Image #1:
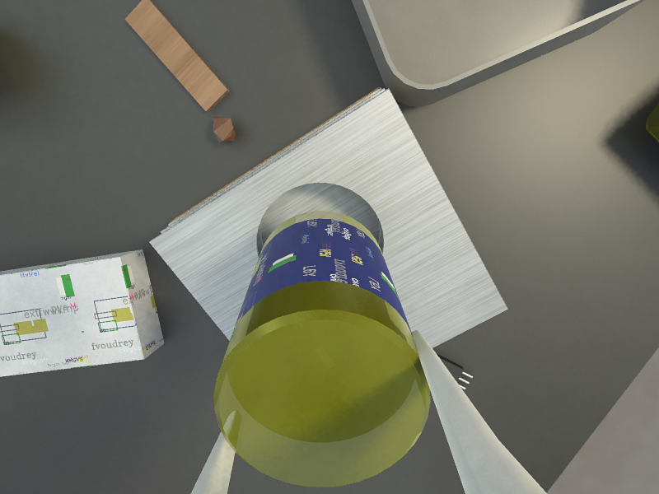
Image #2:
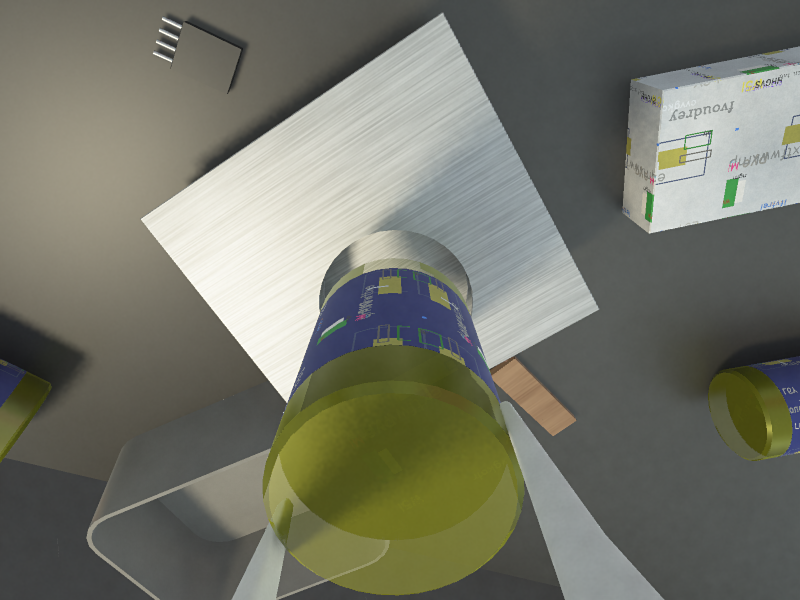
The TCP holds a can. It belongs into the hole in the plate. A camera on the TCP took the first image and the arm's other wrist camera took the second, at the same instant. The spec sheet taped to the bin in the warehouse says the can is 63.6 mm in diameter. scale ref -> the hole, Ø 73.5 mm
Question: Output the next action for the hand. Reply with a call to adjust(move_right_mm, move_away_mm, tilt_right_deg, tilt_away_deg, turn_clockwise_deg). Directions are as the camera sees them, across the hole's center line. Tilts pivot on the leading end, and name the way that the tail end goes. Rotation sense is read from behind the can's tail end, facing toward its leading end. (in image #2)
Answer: adjust(0.7, 1.5, 0, 0, 0)
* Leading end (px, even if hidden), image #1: (321, 270)
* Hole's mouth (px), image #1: (320, 245)
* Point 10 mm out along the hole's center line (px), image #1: (320, 251)
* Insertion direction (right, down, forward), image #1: [-0.01, -0.34, 0.94]
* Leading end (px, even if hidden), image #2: (394, 329)
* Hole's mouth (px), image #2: (396, 305)
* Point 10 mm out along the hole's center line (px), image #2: (396, 313)
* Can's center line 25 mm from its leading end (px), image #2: (394, 356)
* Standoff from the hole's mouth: 32.4 mm
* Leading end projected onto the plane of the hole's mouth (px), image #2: (394, 302)
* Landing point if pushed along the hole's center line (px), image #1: (321, 248)
